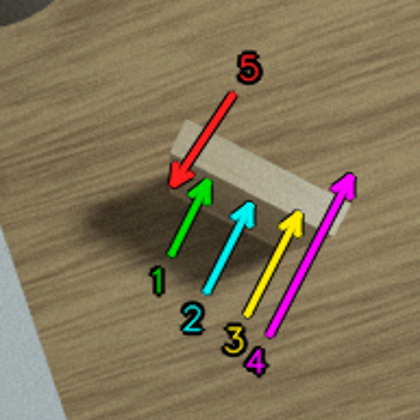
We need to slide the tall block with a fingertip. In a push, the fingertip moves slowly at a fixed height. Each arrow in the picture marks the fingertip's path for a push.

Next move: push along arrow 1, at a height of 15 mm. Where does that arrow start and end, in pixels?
From (171, 254) to (207, 182)

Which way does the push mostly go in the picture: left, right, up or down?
up

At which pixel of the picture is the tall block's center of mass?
(245, 197)

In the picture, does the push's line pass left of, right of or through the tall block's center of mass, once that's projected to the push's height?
Left of it

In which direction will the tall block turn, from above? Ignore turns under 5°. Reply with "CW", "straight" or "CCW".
CW
